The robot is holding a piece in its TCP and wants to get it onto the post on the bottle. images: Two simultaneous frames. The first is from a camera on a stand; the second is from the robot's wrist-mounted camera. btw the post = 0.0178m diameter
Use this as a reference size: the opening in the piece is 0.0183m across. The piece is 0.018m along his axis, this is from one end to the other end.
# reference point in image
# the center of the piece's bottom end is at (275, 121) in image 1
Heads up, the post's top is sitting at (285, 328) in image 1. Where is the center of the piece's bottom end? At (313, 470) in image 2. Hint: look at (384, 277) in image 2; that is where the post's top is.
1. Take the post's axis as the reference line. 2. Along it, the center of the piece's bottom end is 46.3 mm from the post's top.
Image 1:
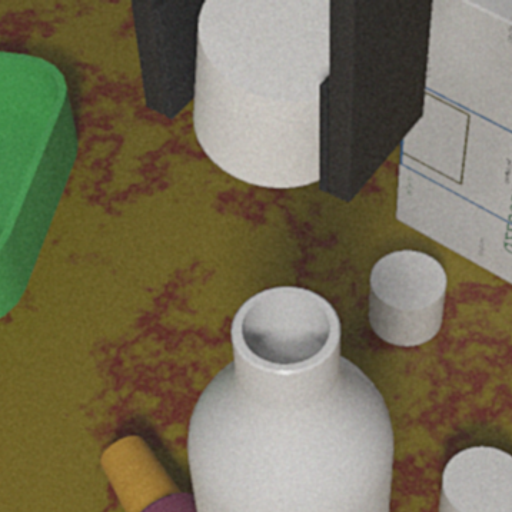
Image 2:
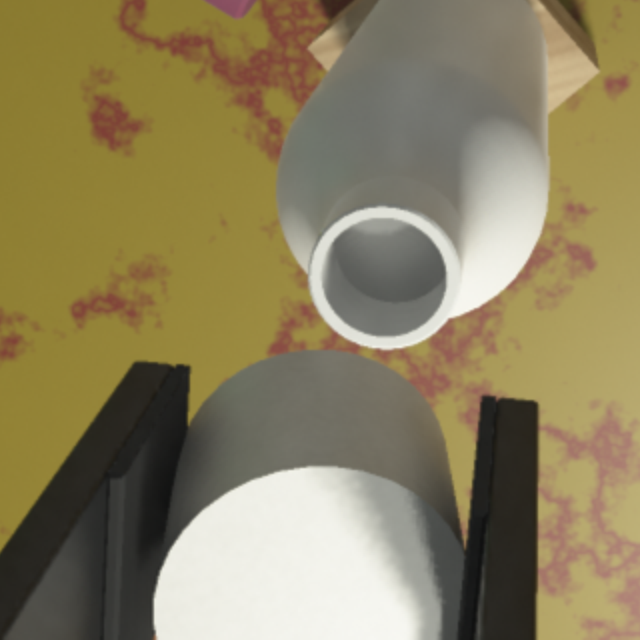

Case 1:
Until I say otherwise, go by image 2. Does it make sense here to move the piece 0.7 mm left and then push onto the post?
No. That move goes the wrong way. Swing the piece's tail end 10 degrees left, pivoting on its leading end. Shift the piece 0.7 mm right. Then guide it straight on.
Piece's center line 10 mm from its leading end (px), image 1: (282, 74)
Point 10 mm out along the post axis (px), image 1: (284, 290)
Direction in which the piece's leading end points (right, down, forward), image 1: [-0.13, 0.48, 0.87]
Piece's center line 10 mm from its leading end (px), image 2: (314, 540)
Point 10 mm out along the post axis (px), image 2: (373, 310)
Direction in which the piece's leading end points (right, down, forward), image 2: [-0.13, -0.26, 0.96]
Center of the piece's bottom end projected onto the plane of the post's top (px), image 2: (378, 273)
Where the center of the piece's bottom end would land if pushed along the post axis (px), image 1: (284, 324)
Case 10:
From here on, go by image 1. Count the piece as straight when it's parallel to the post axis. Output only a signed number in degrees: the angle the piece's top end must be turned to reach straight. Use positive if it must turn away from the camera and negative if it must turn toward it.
7
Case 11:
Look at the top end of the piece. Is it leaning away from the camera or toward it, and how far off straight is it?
Toward the camera, 7 degrees
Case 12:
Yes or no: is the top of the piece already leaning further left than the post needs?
no
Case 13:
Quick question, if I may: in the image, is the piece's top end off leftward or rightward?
It is off 7° rightward.
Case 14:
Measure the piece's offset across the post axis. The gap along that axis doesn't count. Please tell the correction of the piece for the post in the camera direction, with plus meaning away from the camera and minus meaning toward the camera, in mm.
-0.8 mm
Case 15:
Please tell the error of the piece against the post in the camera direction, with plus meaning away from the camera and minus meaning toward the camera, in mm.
+0.8 mm
